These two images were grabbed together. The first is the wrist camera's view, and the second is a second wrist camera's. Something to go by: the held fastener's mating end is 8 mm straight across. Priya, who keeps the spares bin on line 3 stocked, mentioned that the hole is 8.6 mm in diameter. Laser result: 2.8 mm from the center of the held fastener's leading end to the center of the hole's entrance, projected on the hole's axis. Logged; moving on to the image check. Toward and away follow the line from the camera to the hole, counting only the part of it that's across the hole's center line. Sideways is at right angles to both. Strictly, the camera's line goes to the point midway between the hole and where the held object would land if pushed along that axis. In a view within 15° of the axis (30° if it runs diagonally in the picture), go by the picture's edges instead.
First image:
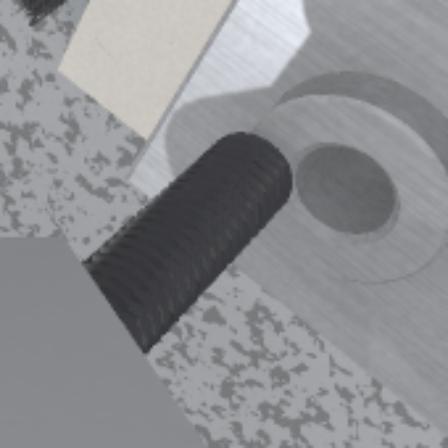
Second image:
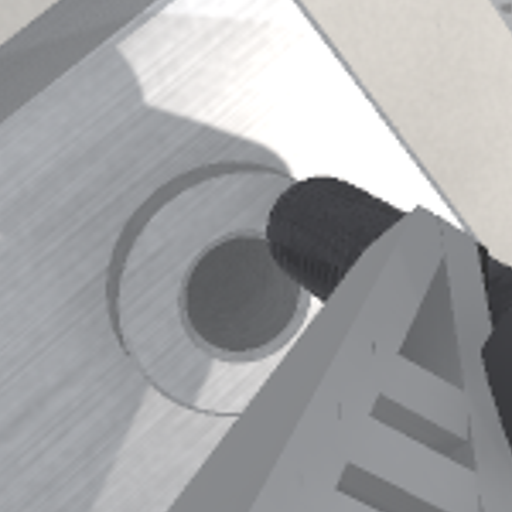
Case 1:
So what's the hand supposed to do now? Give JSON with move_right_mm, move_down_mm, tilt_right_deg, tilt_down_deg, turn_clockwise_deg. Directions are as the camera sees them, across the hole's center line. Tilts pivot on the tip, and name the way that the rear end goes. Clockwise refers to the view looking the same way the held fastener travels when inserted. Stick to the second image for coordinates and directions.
{"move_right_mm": -4.5, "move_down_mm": 5.3, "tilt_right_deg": -2, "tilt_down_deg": -1, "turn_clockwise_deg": 0}
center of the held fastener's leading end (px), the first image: (251, 171)
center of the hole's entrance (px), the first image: (340, 194)
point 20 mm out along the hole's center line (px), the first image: (226, 331)
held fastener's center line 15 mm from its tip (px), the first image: (160, 261)
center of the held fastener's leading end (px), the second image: (317, 227)
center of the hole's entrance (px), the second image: (246, 296)
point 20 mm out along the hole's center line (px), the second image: (338, 380)
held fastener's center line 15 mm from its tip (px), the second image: (401, 281)
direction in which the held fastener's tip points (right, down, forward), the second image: [-0.44, -0.15, 0.88]
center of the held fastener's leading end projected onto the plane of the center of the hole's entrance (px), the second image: (304, 220)
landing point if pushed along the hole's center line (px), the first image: (266, 156)
